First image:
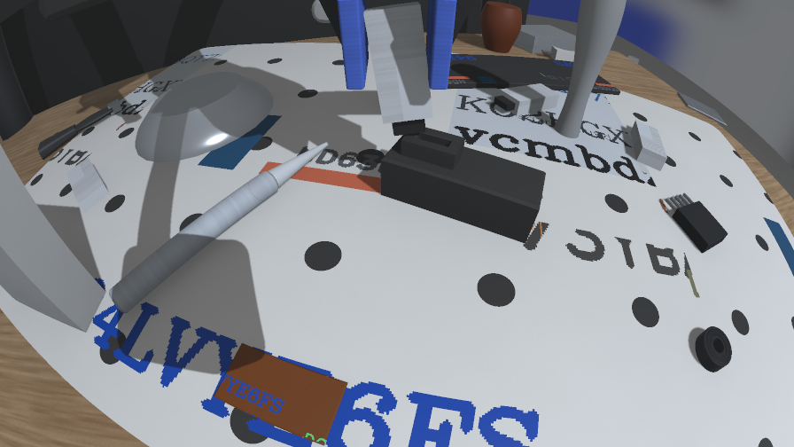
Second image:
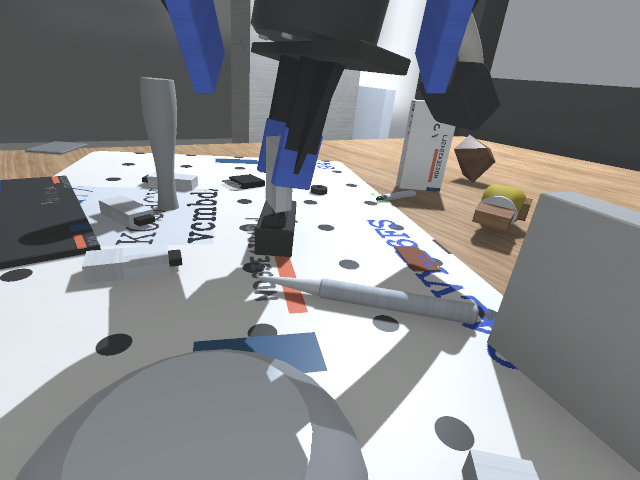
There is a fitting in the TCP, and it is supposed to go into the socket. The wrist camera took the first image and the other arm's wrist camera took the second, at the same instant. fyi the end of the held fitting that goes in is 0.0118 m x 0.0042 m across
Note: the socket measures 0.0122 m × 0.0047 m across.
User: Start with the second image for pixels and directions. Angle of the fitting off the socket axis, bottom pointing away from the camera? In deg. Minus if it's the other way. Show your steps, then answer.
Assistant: Bottom at (277, 214)
10 mm back along its center line: (278, 199)
If it were straight, that would be at (278, 198)
The difference has a component of 0.9 px closer to the camera
At about 0.52 px/mm, that's 0.9 / 0.52 = 1.7 mm
Its rear end leans asin(1.7 / 10) = 10° that way, so its bottom points farther from the camera
Answer: 10
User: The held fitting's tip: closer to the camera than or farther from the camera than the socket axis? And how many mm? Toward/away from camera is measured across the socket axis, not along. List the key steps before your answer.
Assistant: The second image: bottom at (277, 214), socket at (276, 210)
The first image: bottom at (409, 131), socket at (434, 138)
Let g be the gap along the axis, d the offset away from the second image's camera, and s the offset to the right in the second image
s ≈ 0.8 mm
In the second image it looks -2.0 mm out along the axis: 0.94 g + 0.35 d = -2.0
In the first image it looks -9.1 mm across the axis (right is positive): 0.97 d - 0.22 s = -9.1
Solving: g = 1.3 mm, d = -9.2 mm
Answer: 9.2 mm closer
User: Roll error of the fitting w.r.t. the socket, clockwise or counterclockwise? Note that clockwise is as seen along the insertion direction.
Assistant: Counterclockwise
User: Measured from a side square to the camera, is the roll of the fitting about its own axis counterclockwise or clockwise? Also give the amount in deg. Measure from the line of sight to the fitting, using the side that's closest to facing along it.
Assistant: 22° counterclockwise
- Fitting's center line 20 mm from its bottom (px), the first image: (402, 80)
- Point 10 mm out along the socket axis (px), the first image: (436, 114)
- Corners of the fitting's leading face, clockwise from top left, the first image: (394, 131), (424, 127), (425, 132), (394, 135)
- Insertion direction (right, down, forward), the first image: [-0.02, 0.69, 0.72]
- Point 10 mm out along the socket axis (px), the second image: (277, 195)
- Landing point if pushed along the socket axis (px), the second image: (277, 215)
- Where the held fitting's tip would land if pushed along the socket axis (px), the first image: (409, 134)
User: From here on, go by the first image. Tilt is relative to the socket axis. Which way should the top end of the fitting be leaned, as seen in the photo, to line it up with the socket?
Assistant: Right
